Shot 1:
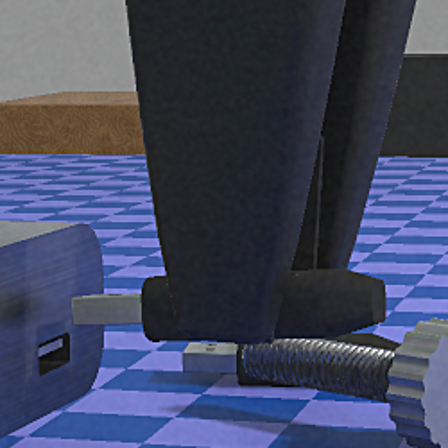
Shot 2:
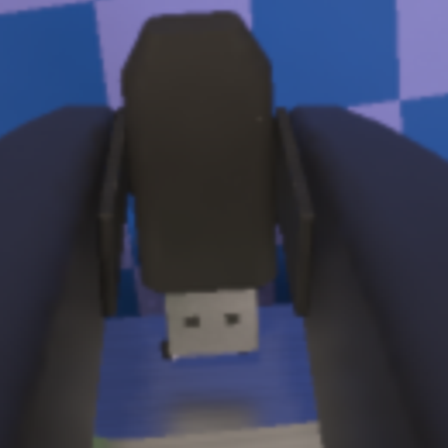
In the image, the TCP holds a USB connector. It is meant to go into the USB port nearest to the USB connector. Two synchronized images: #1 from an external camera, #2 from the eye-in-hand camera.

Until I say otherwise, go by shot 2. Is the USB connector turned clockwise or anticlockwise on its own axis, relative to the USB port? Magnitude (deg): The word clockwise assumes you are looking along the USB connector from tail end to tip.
Clockwise, 6°
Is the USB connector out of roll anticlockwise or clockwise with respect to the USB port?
Clockwise
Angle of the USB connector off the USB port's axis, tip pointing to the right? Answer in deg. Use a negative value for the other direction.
2
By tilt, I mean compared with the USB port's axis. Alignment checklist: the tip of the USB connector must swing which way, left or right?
left
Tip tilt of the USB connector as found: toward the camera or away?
As found, the tip is tilted 4° away from the camera.
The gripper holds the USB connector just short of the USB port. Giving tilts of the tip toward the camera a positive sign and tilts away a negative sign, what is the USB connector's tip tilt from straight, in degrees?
-4°
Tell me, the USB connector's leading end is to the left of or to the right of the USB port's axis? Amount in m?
Right, 0.0013 m
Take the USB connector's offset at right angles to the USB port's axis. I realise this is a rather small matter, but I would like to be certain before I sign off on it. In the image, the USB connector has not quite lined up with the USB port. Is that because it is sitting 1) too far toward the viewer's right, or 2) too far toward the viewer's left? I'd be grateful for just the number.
1
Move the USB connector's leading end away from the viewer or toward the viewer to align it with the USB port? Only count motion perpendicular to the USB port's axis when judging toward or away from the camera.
Away
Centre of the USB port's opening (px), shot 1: (54,353)
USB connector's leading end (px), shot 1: (84,310)
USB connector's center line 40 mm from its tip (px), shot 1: (336,302)
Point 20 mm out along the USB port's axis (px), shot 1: (173,360)
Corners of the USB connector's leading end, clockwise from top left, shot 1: (71,297), (96,294), (98,322), (72,326)
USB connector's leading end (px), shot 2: (213,343)
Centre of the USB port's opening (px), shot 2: (204,346)
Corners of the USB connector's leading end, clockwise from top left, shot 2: (169,335), (257,330), (259,351), (169,356)
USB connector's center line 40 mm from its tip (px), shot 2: (196,73)
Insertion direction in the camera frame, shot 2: [0.02, 0.92, 0.40]
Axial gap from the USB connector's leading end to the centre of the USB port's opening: 0.0055 m
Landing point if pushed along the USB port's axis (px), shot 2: (214,376)
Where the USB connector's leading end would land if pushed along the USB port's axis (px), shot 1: (52,308)
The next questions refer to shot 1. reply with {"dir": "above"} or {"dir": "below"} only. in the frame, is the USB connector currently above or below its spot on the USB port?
{"dir": "above"}
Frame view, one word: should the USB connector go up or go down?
down
